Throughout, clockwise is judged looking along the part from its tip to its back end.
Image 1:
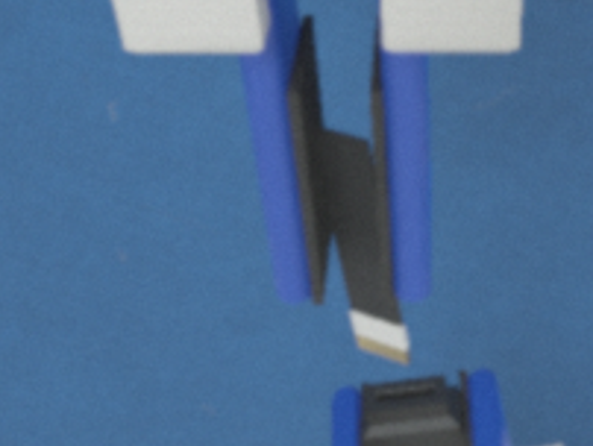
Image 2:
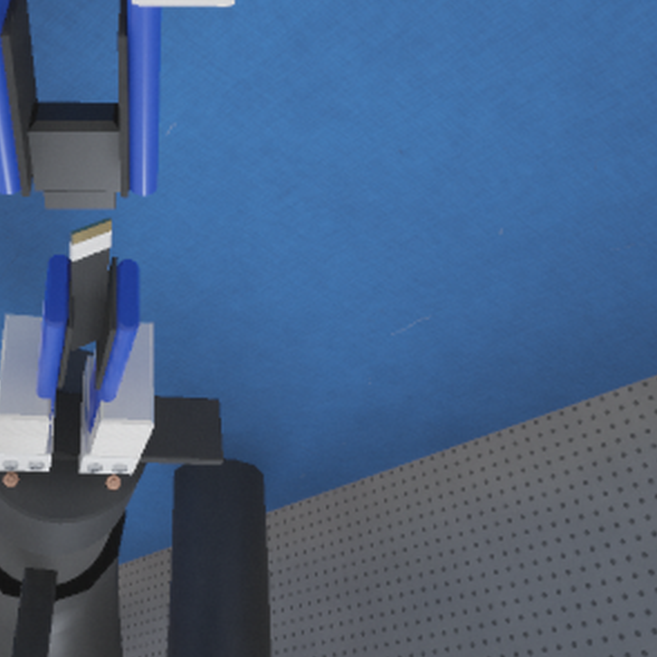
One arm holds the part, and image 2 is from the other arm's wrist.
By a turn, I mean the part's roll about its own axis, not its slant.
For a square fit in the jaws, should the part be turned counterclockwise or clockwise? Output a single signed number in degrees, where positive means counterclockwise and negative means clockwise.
-27
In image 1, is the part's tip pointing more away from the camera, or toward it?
Away
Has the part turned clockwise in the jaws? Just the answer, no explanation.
No
